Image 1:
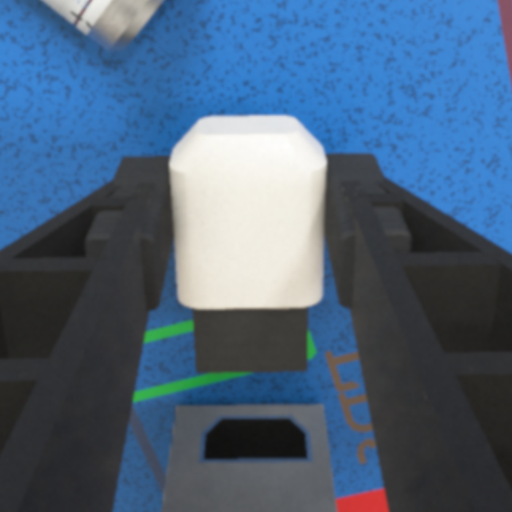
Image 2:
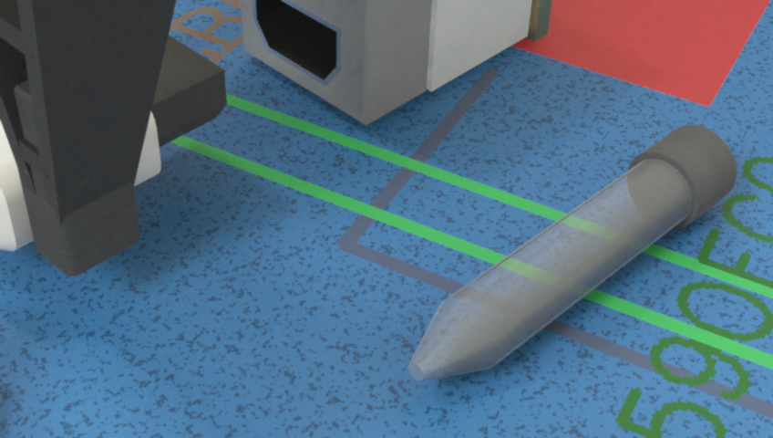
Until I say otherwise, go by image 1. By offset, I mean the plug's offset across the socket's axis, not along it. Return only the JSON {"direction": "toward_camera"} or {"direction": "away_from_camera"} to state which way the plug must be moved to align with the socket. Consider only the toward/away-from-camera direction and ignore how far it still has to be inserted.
{"direction": "away_from_camera"}
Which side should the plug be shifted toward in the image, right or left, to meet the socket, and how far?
Right, 0.6 mm
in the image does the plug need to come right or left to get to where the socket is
right
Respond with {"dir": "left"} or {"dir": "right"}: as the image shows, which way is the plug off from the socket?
{"dir": "left"}
